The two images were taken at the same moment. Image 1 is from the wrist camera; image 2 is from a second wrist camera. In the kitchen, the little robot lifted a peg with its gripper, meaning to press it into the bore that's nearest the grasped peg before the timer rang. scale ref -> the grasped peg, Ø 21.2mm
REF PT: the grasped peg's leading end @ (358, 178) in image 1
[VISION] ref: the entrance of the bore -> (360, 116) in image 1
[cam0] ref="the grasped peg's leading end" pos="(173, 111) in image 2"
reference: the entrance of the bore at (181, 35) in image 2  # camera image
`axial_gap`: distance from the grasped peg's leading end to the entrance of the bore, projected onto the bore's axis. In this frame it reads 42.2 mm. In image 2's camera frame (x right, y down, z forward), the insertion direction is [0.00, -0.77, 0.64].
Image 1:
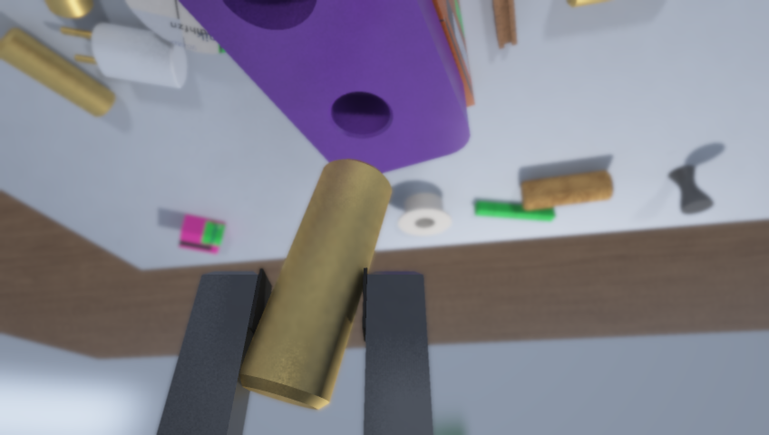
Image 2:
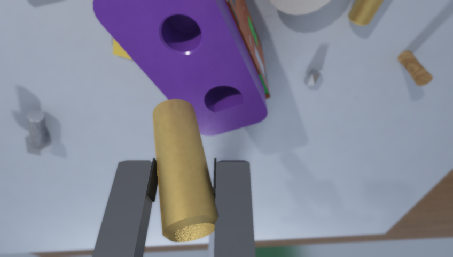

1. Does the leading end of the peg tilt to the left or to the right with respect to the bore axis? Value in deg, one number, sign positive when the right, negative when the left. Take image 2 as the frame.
-14

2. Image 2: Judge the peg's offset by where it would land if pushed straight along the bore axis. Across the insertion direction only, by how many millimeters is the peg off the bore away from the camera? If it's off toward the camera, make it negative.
+17.8 mm

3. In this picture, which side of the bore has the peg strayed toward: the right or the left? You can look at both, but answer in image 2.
It has strayed toward the right.
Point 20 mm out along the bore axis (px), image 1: (358, 157)
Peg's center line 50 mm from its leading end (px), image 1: (299, 346)
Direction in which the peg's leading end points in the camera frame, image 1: [0.25, -0.83, 0.50]
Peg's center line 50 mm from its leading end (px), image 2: (188, 202)
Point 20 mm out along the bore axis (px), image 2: (176, 55)
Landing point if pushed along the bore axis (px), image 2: (182, 62)
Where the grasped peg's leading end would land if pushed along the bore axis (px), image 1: (362, 78)

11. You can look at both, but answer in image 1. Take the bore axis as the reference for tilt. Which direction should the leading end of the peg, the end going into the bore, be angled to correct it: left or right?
left

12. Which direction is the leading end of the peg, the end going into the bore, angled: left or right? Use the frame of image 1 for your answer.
right
